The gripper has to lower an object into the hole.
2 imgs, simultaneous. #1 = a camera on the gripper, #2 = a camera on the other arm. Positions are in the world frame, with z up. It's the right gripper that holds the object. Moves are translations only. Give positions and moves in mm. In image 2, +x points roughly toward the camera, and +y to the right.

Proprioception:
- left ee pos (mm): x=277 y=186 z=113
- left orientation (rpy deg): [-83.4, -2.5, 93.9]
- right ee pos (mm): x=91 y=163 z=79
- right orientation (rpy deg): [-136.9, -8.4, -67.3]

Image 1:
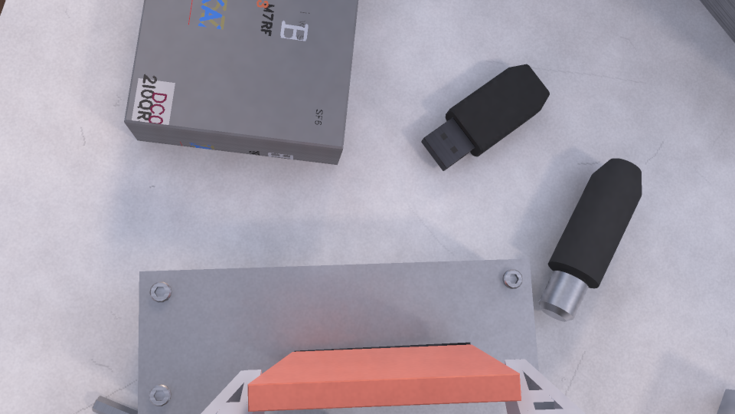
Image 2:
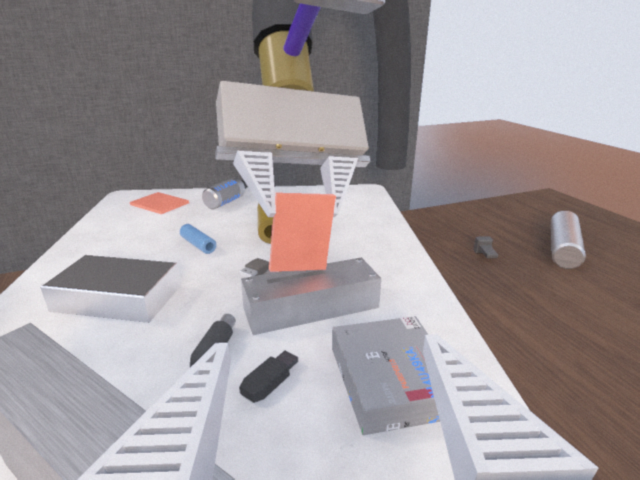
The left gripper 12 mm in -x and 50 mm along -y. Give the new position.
x=265 y=136 z=113
